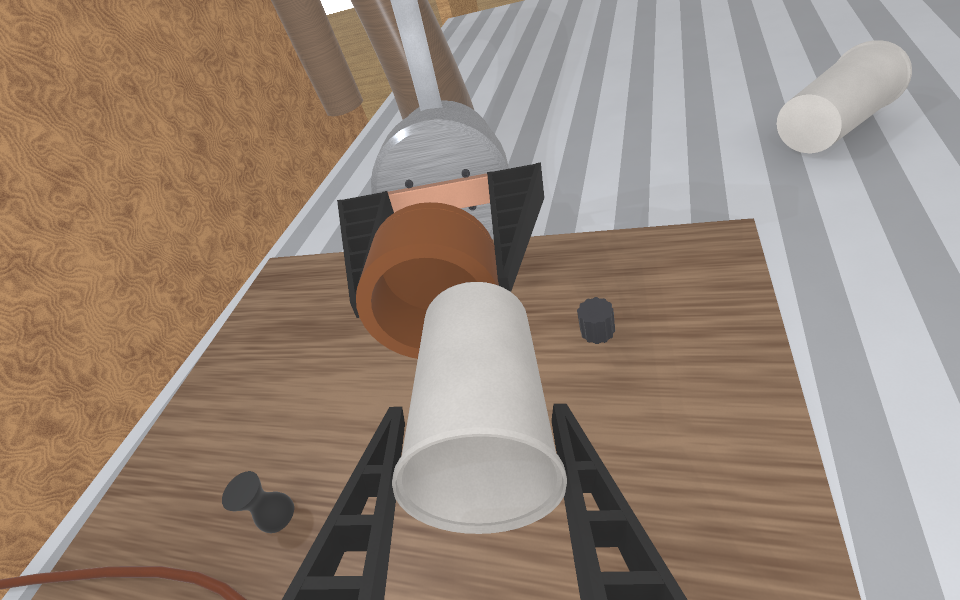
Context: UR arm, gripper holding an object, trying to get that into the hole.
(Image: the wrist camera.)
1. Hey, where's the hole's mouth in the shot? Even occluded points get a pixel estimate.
(428, 307)
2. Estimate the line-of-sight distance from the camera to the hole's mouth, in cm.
19.3 cm
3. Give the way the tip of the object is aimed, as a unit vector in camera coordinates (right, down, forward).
[-0.01, -0.61, 0.80]
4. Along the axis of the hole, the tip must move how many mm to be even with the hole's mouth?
7 mm
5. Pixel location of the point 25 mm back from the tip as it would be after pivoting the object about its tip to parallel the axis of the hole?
(476, 368)
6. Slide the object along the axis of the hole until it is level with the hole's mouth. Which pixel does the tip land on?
(475, 313)
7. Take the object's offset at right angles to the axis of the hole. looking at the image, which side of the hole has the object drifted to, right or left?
right
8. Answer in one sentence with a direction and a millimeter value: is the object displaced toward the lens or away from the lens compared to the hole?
It is displaced 2 mm away from the lens.
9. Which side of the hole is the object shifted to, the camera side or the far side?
The far side, 2 mm.
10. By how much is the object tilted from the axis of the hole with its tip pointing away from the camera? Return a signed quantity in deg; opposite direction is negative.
0.0
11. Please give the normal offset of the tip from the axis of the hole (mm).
20
